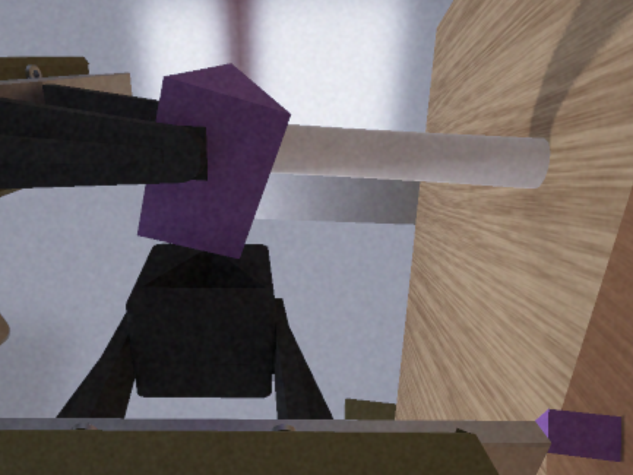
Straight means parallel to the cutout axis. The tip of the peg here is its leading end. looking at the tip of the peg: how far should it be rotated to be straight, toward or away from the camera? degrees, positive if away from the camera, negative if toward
-15°

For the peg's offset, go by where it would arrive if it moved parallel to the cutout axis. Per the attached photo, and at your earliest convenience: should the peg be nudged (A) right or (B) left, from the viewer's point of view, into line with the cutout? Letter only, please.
A

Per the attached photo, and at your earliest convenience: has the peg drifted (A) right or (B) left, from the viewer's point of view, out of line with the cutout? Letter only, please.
B

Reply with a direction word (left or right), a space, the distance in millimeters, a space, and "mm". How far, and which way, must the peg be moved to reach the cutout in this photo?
right 3.3 mm

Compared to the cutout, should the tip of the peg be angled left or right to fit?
Right.

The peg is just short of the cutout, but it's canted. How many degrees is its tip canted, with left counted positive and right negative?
+14°
